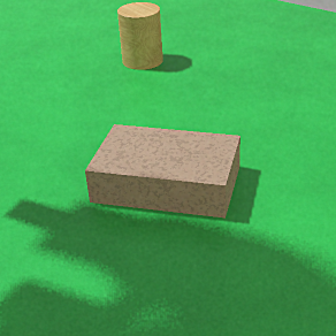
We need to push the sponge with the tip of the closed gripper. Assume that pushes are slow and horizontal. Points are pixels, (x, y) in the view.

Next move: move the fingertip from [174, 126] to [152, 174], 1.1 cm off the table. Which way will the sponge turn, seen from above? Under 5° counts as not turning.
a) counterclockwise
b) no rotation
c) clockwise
a
